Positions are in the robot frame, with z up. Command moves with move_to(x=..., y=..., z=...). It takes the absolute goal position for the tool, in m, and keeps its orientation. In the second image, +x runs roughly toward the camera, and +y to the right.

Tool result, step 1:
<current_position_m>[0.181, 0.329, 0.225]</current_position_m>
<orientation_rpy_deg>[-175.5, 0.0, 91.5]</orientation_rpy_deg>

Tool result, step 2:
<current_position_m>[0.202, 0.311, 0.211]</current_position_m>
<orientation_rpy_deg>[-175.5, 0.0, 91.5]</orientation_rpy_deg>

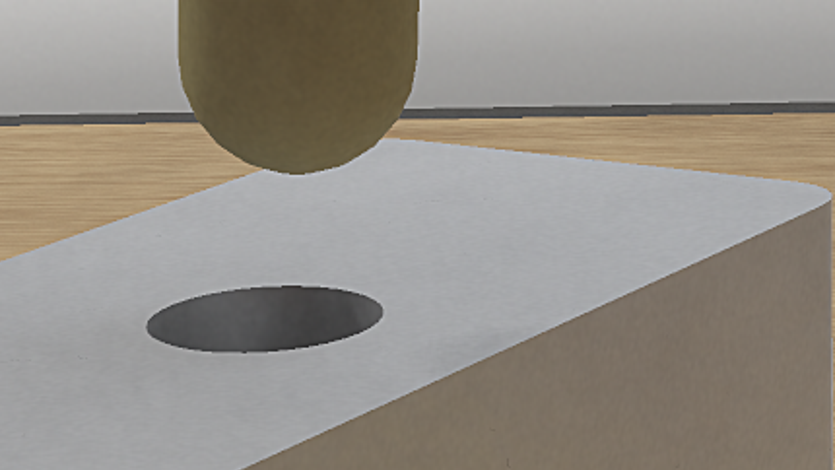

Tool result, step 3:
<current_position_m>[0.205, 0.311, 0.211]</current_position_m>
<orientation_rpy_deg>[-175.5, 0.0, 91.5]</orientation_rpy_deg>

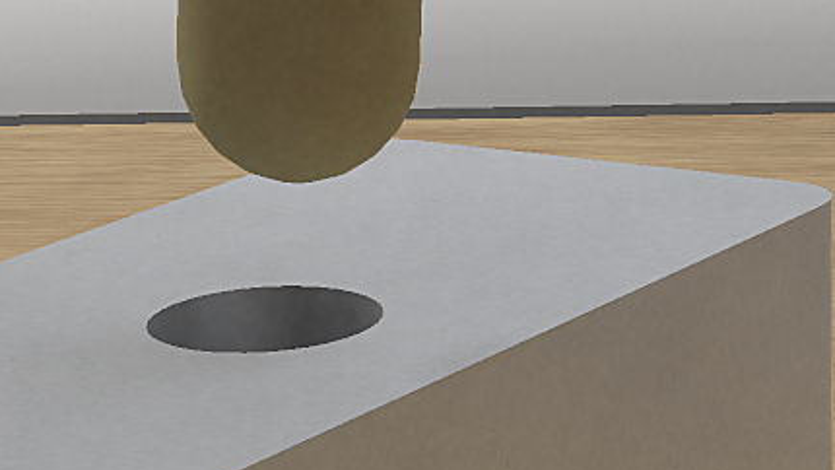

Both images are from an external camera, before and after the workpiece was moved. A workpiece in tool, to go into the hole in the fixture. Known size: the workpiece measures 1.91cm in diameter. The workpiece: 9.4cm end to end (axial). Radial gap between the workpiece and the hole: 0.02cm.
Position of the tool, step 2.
[0.202, 0.311, 0.211]

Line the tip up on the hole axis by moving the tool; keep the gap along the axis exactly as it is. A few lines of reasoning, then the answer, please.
Now at [0.205, 0.311, 0.211]
Move by [-0.003, -0.004, 0.000]
x: 0.205 - 0.003 = 0.202
y: 0.311 - 0.004 = 0.307
z: 0.211 + 0.000 = 0.211
Answer: move_to(x=0.202, y=0.307, z=0.211)
